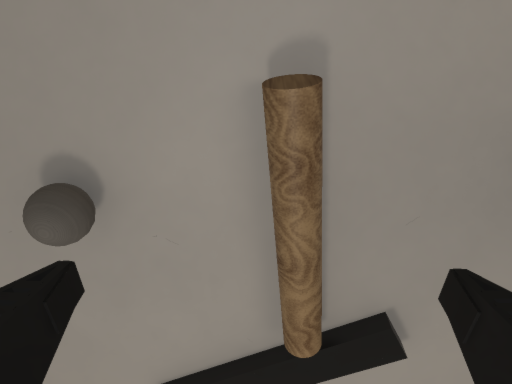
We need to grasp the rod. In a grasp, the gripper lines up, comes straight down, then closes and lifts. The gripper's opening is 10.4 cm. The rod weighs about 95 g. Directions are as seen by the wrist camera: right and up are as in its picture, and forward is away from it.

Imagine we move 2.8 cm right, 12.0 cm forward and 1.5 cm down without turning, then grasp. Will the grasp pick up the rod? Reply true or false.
false

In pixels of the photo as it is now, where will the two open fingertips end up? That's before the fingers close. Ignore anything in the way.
(220, 254) and (384, 257)

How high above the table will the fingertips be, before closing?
2.9 cm

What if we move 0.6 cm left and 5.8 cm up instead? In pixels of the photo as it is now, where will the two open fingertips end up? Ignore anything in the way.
(60, 76) and (423, 80)
